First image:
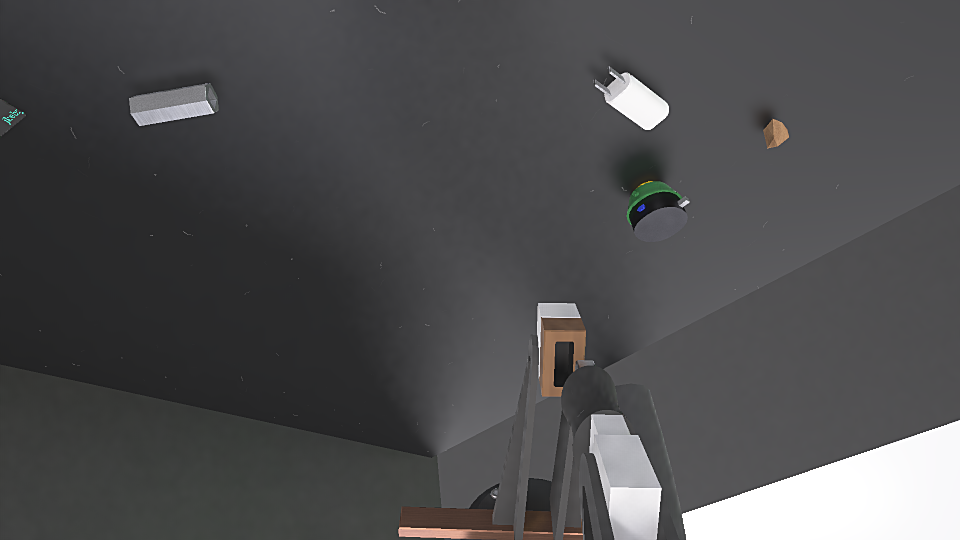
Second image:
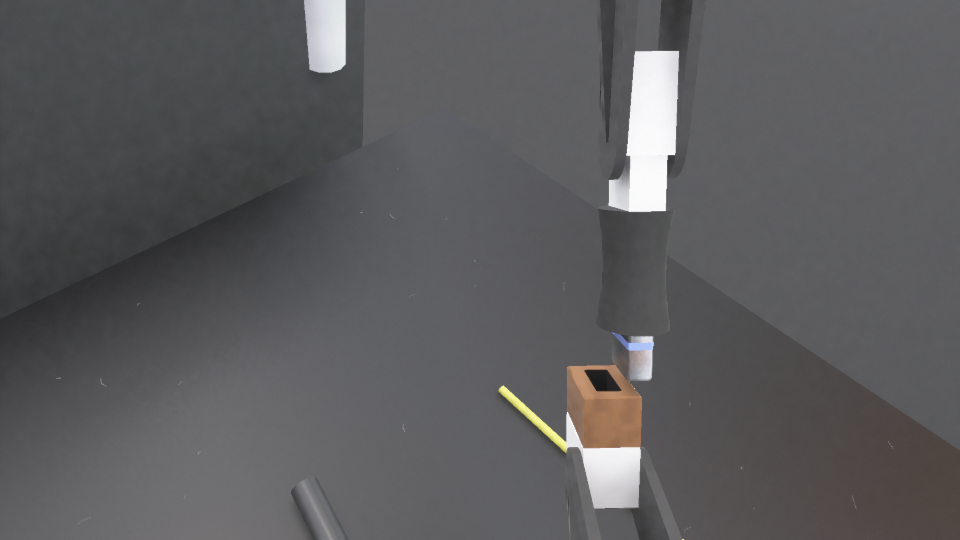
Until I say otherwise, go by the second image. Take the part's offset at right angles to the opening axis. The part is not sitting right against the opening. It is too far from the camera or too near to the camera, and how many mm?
Too near to the camera, by 2.7 mm.

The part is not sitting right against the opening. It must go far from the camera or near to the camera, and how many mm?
Far from the camera, by 2.7 mm.

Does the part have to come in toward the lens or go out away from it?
out

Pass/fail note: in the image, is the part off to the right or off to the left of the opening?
Off to the right

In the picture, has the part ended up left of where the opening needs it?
No
